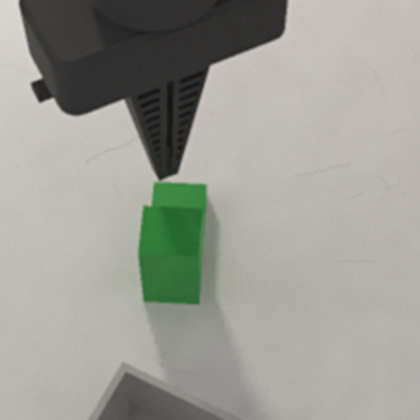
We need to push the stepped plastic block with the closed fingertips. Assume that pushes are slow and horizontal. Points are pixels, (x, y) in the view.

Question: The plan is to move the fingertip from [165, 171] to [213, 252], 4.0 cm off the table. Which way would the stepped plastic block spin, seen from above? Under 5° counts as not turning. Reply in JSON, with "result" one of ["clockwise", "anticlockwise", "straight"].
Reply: {"result": "clockwise"}
